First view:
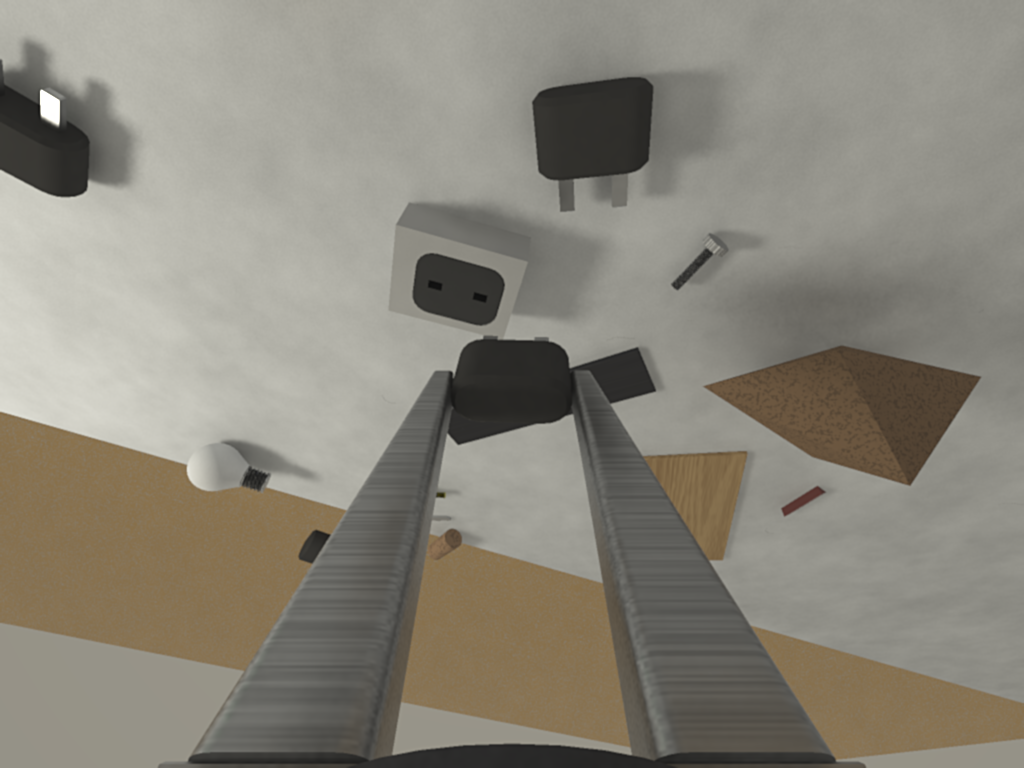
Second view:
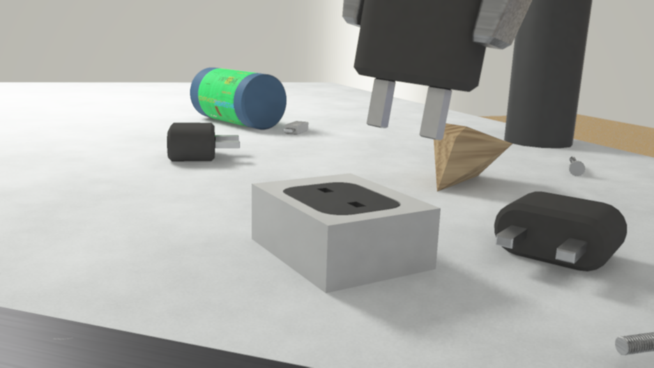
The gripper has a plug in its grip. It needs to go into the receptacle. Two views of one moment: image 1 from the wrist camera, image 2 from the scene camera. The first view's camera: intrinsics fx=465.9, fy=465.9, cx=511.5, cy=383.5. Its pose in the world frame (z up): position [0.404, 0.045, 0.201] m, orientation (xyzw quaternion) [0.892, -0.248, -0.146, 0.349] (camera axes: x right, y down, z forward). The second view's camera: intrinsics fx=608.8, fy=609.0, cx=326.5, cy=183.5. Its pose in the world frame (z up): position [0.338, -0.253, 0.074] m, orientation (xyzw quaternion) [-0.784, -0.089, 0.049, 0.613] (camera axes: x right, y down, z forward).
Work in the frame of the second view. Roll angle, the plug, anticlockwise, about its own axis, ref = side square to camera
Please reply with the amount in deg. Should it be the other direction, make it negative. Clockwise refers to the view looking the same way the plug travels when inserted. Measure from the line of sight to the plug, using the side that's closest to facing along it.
-36
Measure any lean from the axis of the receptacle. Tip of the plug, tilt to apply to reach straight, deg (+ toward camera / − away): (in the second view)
-5°
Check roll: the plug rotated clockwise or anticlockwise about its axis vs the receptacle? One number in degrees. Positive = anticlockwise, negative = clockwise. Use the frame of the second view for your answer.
+15
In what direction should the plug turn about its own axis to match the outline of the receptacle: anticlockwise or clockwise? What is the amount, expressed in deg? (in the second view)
clockwise, 15 deg
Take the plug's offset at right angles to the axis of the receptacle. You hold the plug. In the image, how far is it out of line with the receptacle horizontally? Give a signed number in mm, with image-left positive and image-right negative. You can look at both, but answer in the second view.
-21 mm
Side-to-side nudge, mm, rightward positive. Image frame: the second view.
-21 mm
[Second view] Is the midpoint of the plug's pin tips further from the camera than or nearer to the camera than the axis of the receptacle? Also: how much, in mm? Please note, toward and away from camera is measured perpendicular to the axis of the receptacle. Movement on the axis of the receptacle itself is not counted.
nearer, 23 mm
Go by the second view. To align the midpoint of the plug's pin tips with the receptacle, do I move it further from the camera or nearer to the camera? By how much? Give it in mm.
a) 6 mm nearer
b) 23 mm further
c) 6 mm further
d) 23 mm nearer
b
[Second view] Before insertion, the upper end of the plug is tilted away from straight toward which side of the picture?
Right
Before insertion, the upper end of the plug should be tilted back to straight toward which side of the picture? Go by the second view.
Left
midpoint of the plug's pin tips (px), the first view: [516, 339]
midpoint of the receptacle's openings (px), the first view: [457, 291]
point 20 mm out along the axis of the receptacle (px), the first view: [450, 316]
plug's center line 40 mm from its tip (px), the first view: [511, 395]
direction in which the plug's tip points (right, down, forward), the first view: [0.05, -0.58, 0.81]
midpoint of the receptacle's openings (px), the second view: [340, 197]
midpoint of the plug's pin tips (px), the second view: [402, 132]
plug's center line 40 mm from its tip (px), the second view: [425, 7]
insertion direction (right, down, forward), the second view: [-0.03, 0.97, 0.24]
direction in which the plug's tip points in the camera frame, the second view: [-0.16, 0.97, 0.16]
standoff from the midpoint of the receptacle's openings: 29 mm
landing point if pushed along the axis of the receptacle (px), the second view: [397, 217]
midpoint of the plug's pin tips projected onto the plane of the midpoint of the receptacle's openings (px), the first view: [521, 301]
